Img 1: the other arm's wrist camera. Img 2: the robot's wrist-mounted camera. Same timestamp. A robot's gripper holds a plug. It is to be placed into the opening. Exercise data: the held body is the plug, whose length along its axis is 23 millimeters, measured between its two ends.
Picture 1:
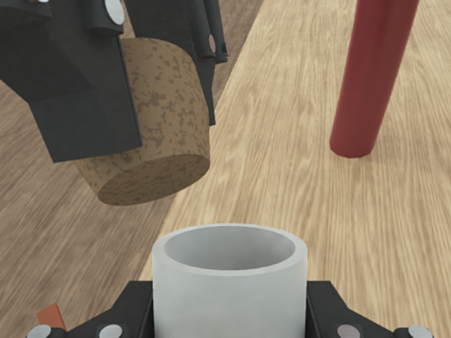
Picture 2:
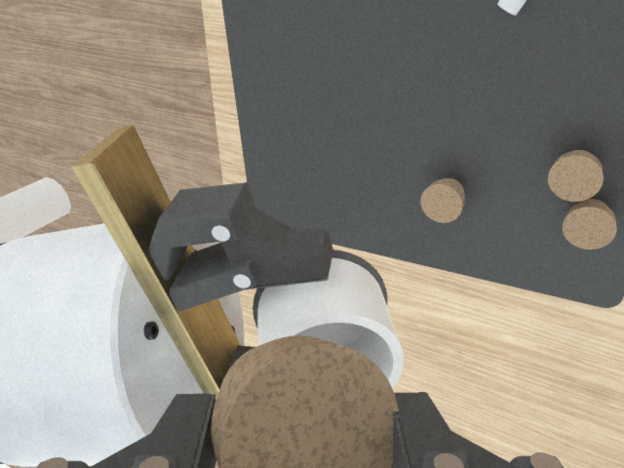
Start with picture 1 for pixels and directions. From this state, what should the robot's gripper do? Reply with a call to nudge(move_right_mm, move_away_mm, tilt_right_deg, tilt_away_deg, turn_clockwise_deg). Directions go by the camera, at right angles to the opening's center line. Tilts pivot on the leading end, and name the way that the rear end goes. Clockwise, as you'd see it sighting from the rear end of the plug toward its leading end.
nudge(16.2, 10.1, 18, -28, 0)
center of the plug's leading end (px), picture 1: (156, 182)
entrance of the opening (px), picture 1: (229, 244)
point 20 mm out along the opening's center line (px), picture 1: (229, 163)
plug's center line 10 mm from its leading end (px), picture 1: (143, 141)
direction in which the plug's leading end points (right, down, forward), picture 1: [0.36, 0.89, -0.30]
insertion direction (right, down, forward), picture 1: [0.00, 0.99, 0.14]
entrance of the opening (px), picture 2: (332, 370)
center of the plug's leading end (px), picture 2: (273, 397)
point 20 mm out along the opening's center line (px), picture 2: (343, 436)
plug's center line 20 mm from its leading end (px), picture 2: (309, 433)
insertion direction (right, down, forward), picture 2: [-0.11, -0.52, 0.85]
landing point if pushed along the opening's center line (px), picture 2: (271, 340)
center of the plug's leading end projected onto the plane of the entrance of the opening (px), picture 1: (159, 262)
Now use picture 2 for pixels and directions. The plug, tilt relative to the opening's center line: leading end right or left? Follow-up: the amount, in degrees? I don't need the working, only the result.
left, 20°
